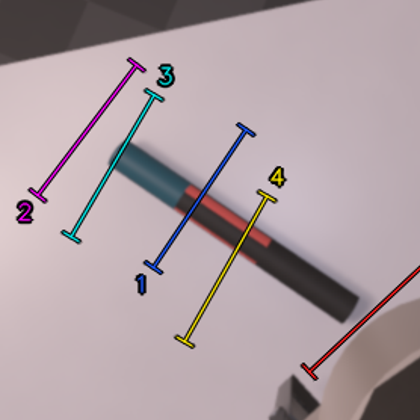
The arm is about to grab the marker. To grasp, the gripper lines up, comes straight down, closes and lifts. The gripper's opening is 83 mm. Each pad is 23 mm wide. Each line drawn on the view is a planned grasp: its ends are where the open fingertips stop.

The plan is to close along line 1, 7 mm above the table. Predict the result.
It's held firmly, and lifts cleanly.
